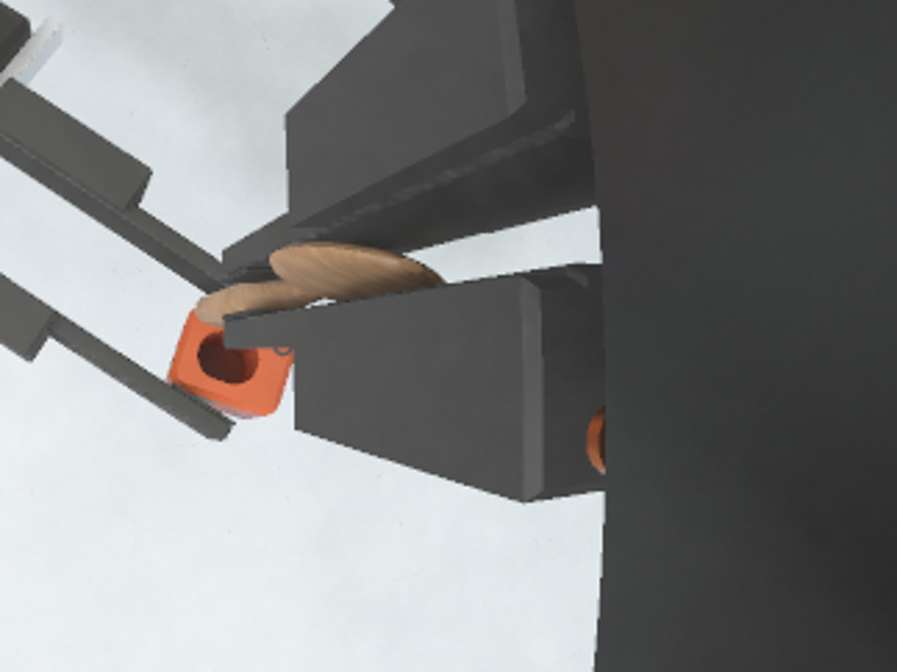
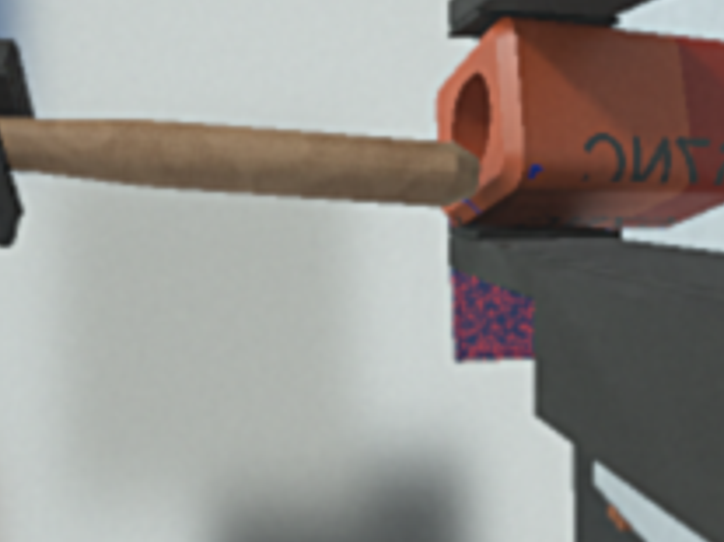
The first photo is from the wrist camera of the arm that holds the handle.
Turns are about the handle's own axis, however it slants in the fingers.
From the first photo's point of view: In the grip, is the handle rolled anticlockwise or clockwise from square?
Clockwise
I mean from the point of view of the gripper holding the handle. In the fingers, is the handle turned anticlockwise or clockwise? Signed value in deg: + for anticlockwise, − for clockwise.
-19
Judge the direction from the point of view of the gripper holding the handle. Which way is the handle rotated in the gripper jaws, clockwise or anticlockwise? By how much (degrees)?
19° clockwise
